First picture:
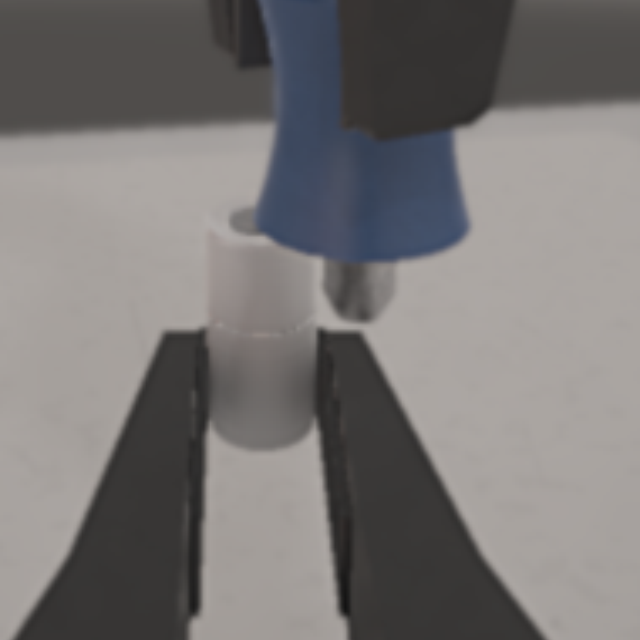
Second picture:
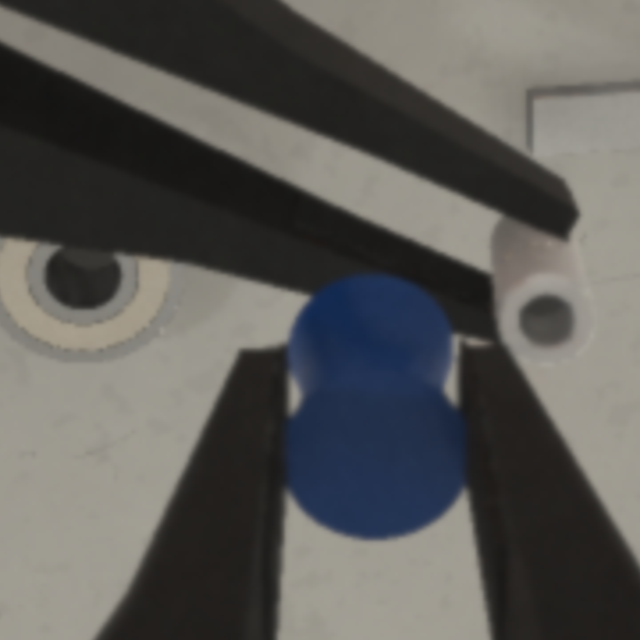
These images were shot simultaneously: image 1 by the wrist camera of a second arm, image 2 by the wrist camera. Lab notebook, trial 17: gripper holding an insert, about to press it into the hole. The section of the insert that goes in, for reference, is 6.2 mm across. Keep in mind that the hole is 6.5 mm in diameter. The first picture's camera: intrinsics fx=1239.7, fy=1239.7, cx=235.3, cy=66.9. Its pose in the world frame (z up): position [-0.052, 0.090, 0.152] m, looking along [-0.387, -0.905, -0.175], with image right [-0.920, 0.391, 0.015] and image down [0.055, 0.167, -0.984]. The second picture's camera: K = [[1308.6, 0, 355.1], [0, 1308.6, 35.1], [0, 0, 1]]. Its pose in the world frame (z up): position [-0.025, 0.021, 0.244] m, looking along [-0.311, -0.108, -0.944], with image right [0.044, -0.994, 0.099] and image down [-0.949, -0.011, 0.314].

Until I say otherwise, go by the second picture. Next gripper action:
Tilt the insert's tail end 4° left and 3° closer to the camera, pivoting on its tip. Move the insert 20.3 mm right and 1.8 mm farther from the camera. Then guide it straight in.

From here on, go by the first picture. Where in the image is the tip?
(358, 312)

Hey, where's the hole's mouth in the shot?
(260, 219)

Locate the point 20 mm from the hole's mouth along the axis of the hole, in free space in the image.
(258, 29)

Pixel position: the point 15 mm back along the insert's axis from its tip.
(363, 146)

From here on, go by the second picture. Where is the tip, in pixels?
(368, 313)

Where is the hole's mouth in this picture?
(547, 321)

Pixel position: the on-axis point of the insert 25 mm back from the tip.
(374, 434)

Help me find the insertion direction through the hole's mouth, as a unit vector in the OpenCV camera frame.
[0.06, -0.21, 0.98]

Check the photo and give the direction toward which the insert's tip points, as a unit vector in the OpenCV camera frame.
[-0.01, -0.26, 0.96]

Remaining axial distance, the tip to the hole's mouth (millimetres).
1.0 mm

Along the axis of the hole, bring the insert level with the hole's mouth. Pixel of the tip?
(369, 309)

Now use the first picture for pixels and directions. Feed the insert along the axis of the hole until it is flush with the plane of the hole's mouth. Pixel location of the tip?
(357, 322)
